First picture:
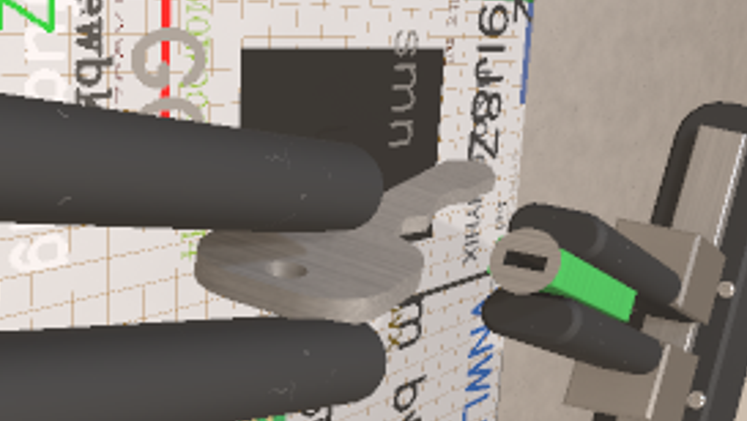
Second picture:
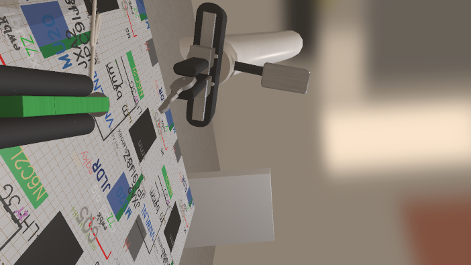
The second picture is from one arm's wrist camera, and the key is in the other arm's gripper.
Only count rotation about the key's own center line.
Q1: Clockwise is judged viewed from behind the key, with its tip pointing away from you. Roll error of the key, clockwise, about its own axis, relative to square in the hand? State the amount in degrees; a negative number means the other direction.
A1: 22
